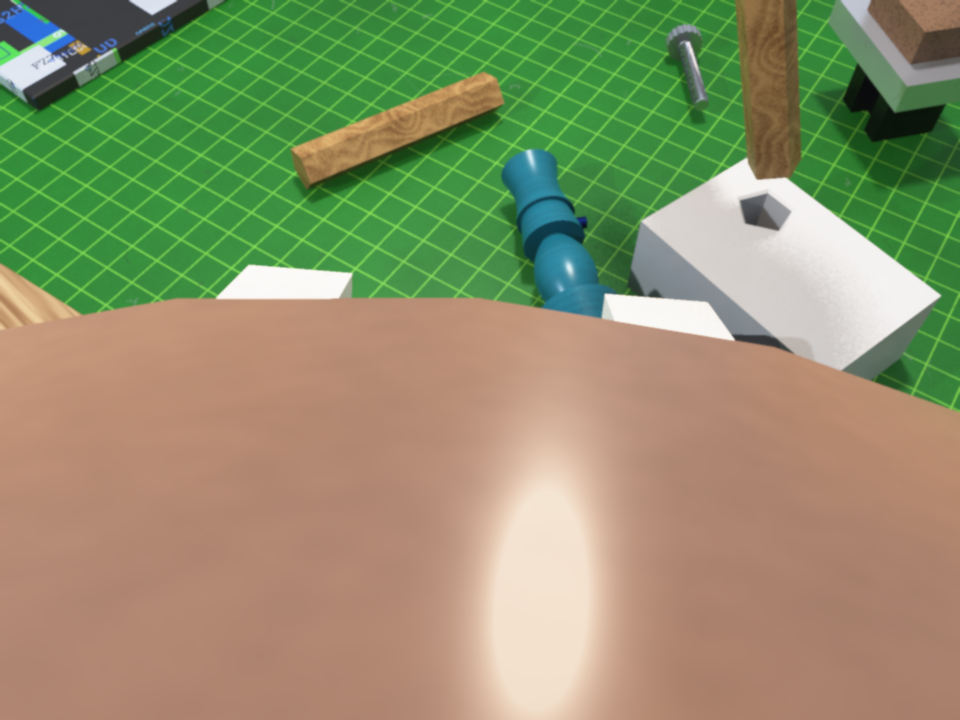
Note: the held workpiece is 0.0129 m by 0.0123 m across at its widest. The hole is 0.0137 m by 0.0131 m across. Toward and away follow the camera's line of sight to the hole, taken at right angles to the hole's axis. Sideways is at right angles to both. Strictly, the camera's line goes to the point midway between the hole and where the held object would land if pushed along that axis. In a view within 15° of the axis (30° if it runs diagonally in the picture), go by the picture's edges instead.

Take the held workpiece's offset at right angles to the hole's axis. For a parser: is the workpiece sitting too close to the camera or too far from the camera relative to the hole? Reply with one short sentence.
It is too far from the camera.
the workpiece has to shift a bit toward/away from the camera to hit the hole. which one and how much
toward, 1.1 mm
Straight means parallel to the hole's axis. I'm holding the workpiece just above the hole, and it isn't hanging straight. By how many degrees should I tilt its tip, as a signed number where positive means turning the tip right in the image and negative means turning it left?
-19°
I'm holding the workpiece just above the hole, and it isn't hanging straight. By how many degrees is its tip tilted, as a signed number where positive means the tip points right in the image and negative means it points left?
19°
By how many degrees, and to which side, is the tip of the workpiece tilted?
19° to the right
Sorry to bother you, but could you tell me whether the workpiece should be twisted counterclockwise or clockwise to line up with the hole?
Clockwise
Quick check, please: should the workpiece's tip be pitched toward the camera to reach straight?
No
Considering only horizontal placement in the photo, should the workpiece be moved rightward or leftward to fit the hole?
It should be moved rightward.
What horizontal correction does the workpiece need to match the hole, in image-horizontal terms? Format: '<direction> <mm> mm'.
right 1.8 mm
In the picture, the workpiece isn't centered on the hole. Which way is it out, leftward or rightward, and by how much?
Leftward, 1.8 mm
